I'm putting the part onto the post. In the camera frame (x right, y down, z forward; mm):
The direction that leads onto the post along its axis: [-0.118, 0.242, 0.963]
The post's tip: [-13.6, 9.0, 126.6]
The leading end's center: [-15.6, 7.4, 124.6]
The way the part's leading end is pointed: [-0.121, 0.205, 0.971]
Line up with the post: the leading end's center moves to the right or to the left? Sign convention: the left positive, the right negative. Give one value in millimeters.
-2.3

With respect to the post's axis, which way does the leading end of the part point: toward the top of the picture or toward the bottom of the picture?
Up

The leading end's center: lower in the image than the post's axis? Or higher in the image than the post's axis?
Higher
